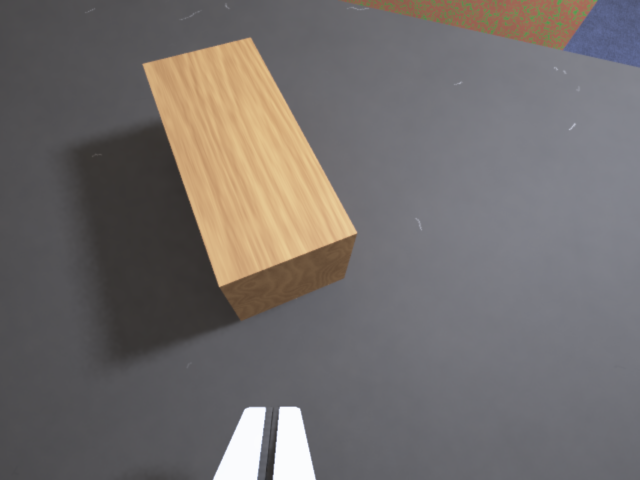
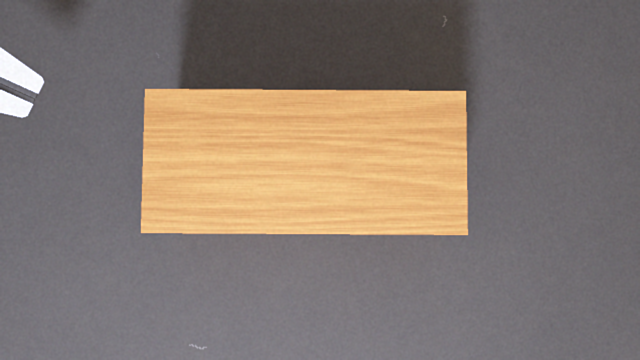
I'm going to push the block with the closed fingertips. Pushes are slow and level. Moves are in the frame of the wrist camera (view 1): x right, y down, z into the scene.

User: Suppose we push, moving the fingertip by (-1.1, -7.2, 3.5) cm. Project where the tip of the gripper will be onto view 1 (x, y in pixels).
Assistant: (258, 203)

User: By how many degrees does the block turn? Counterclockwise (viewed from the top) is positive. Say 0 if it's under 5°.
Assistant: 0

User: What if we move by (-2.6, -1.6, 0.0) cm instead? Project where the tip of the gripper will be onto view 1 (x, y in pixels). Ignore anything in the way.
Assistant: (193, 363)

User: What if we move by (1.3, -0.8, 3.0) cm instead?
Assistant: (315, 358)

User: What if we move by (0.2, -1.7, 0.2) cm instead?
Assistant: (279, 360)

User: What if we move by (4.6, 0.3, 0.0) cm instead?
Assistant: (412, 419)

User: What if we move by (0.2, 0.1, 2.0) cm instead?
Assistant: (284, 391)

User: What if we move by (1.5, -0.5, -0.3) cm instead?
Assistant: (317, 399)
